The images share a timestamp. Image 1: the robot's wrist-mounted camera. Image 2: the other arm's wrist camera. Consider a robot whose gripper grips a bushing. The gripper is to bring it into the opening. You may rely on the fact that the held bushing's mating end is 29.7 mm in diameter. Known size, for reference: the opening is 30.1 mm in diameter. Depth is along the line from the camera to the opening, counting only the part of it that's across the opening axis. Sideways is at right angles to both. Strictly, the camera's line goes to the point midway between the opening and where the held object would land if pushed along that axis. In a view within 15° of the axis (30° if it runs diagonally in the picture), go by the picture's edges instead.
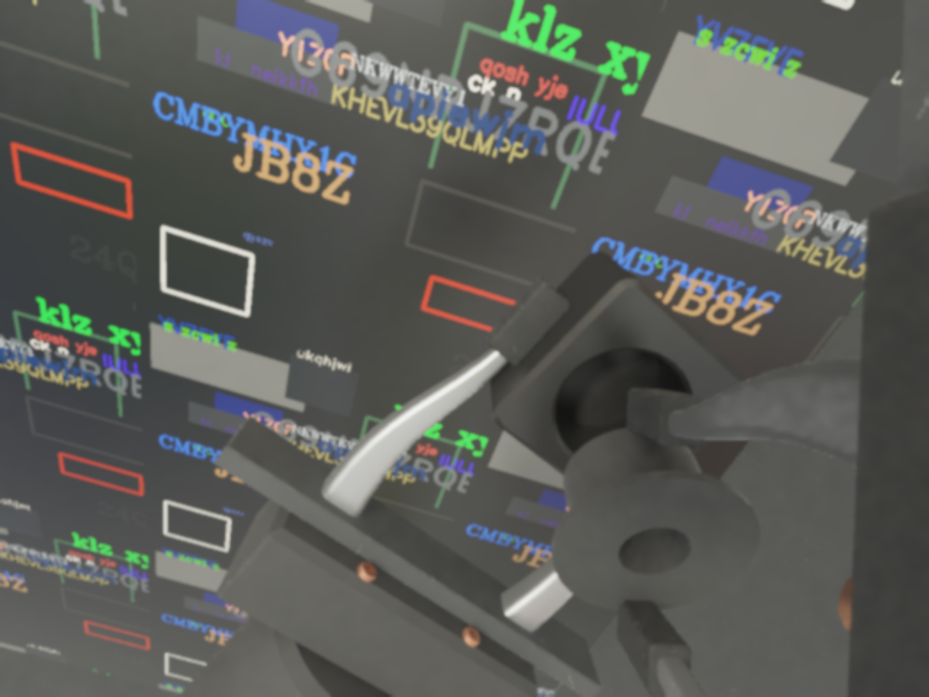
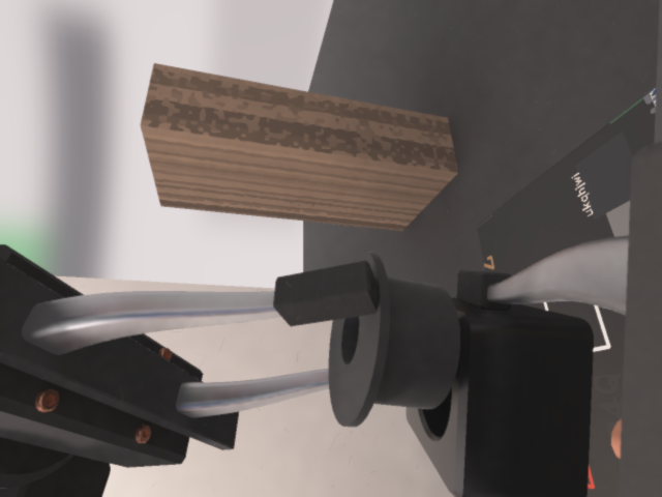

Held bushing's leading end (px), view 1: x=628, y=477
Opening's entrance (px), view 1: x=622, y=413
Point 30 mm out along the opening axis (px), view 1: x=669, y=495
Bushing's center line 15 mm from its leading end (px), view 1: x=647, y=530
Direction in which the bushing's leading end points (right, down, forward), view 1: [0.00, -0.53, 0.85]
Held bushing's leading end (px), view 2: x=427, y=344
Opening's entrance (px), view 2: x=430, y=375
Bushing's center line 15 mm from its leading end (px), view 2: x=370, y=336
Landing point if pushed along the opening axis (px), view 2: x=444, y=345
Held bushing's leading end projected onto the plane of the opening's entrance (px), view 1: x=623, y=466

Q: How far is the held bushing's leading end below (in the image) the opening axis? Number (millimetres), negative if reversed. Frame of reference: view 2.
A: -8

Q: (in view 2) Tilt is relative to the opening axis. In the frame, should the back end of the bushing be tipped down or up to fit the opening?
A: down

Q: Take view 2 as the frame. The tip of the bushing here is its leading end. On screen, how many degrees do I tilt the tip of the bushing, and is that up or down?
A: 4°, up

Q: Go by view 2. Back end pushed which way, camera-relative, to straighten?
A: Away from the camera.

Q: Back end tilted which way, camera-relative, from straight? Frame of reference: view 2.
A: Toward the camera.

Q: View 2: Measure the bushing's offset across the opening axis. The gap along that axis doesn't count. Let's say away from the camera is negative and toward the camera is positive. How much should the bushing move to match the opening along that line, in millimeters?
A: -12 mm

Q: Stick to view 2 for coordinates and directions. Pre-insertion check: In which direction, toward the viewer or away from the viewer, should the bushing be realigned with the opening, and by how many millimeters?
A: Away from the viewer, 12 mm

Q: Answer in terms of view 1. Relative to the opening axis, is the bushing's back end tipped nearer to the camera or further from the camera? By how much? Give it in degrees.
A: 9° further

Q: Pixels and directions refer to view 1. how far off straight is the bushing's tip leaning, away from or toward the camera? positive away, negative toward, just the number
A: -9°
